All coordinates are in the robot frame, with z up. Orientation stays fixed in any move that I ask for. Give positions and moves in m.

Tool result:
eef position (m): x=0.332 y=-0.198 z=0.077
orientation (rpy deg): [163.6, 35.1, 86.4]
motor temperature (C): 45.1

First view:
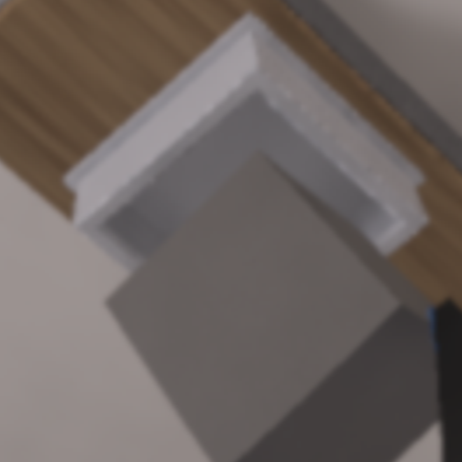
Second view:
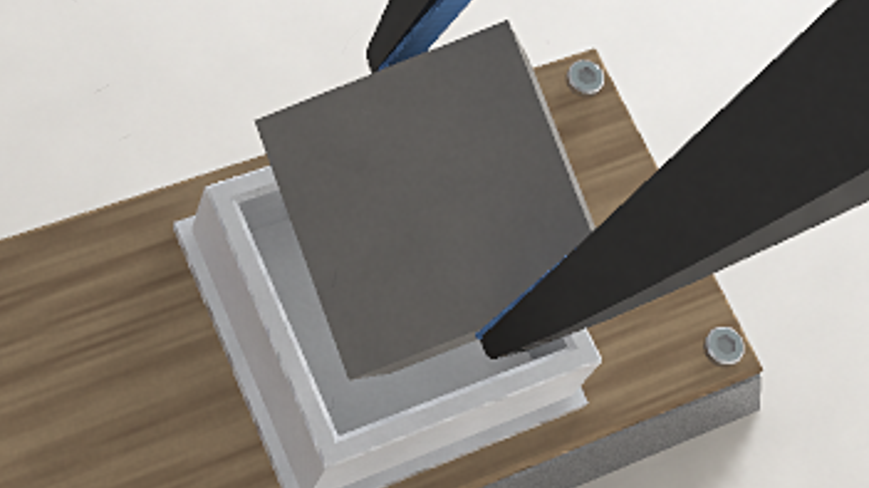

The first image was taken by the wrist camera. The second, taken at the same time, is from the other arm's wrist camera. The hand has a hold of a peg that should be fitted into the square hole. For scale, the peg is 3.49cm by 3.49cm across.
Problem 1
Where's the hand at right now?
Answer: x=0.332 y=-0.198 z=0.077
